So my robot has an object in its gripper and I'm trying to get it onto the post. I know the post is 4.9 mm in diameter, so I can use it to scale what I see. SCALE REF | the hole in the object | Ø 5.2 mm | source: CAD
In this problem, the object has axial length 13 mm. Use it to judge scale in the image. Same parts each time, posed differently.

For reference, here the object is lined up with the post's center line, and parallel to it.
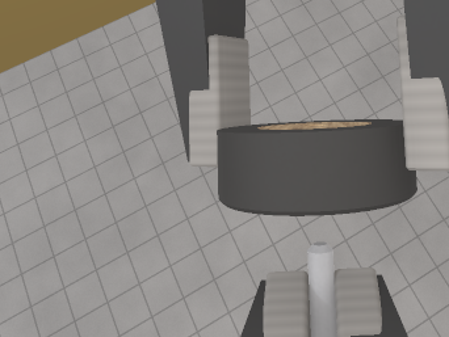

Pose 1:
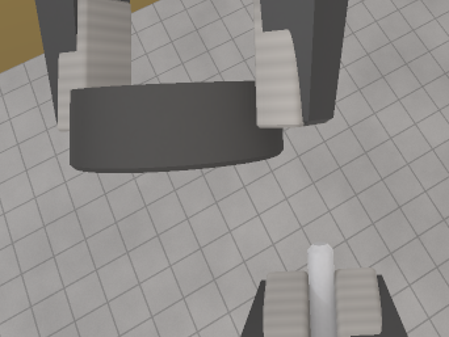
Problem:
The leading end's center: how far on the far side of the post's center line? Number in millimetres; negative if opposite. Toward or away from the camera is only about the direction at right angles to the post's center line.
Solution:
-3
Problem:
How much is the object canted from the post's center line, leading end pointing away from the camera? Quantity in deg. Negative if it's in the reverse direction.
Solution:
0
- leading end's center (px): [181, 158]
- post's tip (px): [319, 243]
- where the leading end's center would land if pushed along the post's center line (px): [182, 258]

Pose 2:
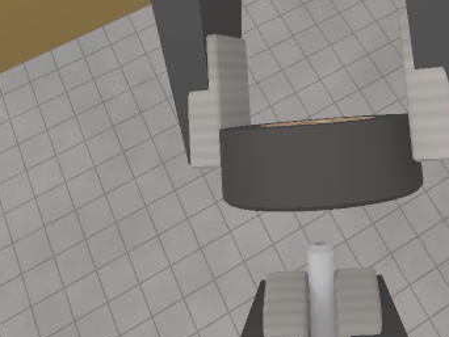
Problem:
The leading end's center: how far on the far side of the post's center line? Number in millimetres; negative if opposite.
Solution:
-1
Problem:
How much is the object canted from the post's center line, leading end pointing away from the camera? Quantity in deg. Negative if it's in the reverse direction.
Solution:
-1
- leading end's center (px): [323, 191]
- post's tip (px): [319, 243]
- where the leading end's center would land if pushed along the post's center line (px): [325, 245]

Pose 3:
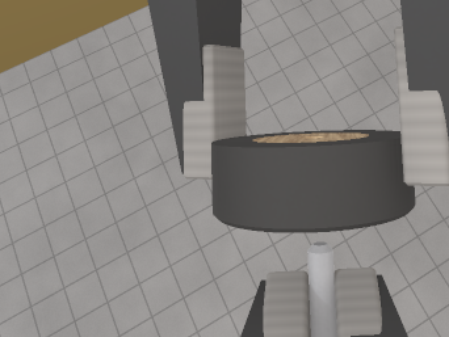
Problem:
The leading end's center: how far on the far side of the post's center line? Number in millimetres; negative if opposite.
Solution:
-2
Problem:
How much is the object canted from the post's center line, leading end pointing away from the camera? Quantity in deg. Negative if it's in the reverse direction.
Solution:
0
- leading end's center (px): [314, 208]
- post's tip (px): [319, 243]
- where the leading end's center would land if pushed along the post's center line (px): [315, 246]

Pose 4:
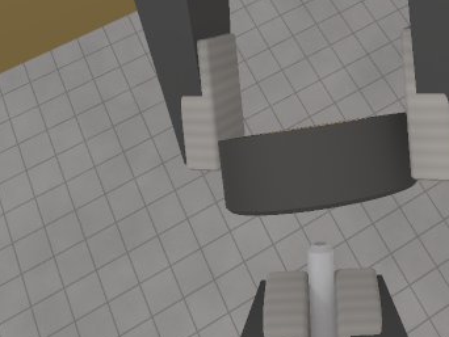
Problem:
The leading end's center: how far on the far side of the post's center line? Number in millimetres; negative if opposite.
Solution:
2
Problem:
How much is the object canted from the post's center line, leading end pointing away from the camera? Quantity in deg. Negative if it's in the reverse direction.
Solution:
-3
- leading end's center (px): [322, 194]
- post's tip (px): [319, 243]
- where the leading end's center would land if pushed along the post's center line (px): [325, 241]

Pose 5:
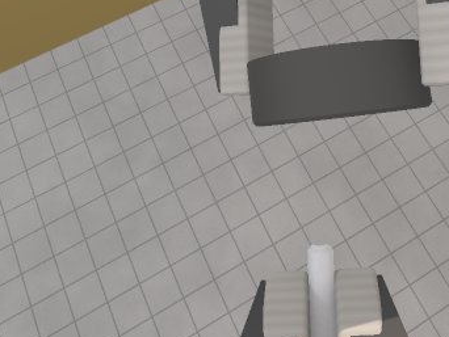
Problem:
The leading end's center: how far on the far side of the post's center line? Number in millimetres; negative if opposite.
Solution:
9
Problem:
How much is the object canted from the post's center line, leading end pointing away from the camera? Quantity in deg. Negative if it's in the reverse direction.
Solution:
-2
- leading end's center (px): [342, 116]
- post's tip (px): [319, 243]
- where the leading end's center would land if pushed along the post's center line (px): [348, 231]

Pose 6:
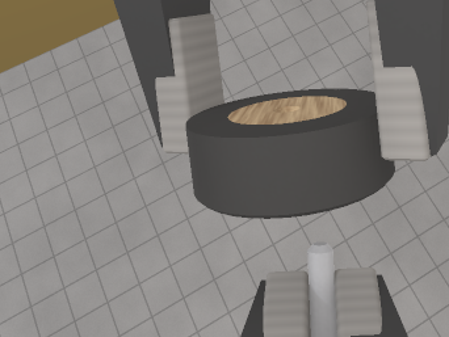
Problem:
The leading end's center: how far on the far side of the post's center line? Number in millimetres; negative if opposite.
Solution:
-2
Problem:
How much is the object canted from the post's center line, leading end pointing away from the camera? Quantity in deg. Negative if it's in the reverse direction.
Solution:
11
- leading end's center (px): [295, 177]
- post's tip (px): [319, 243]
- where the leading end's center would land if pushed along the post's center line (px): [298, 247]

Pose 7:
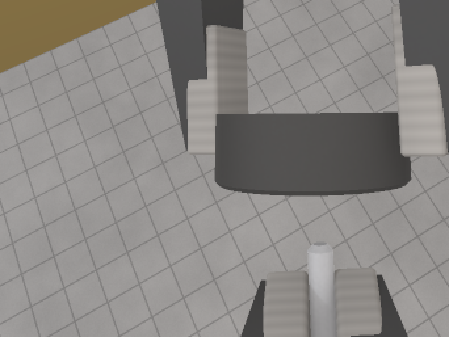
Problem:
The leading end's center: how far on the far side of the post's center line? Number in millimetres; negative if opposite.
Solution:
1
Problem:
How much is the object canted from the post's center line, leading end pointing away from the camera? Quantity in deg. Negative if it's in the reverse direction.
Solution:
-2
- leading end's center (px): [312, 181]
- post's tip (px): [319, 243]
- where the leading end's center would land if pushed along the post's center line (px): [315, 242]
